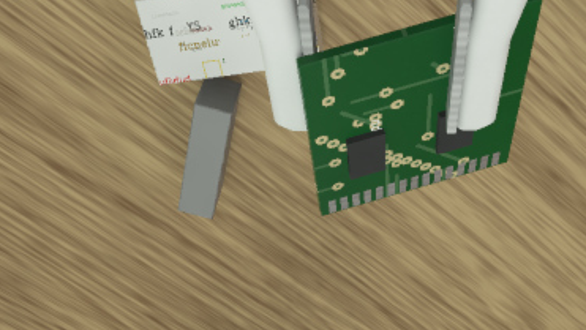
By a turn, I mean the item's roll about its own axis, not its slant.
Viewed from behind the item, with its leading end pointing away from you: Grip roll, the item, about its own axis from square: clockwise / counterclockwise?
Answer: counterclockwise

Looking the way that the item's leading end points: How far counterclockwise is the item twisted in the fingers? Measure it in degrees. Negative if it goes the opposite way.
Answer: 18
